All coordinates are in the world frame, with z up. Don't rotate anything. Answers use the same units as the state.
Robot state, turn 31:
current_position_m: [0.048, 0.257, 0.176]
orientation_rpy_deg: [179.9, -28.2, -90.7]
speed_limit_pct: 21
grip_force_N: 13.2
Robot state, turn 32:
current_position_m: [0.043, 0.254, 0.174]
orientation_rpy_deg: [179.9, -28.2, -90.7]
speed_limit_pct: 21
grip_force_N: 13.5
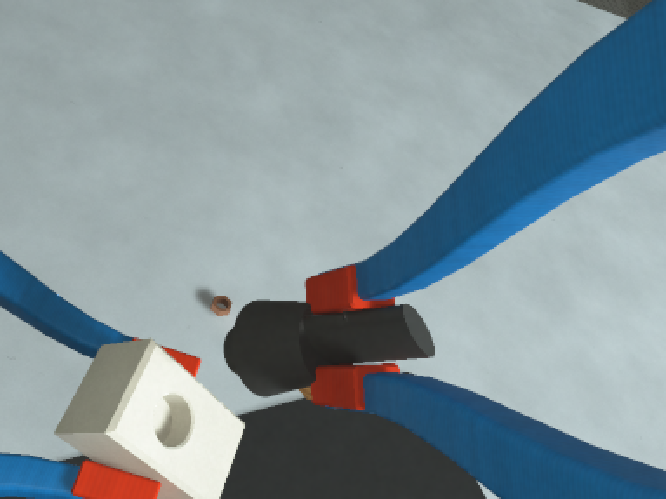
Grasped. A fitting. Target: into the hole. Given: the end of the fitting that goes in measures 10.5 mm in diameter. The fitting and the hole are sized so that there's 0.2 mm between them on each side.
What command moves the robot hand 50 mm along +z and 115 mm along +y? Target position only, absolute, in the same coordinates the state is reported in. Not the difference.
[0.043, 0.369, 0.224]
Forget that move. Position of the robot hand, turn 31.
[0.048, 0.257, 0.176]
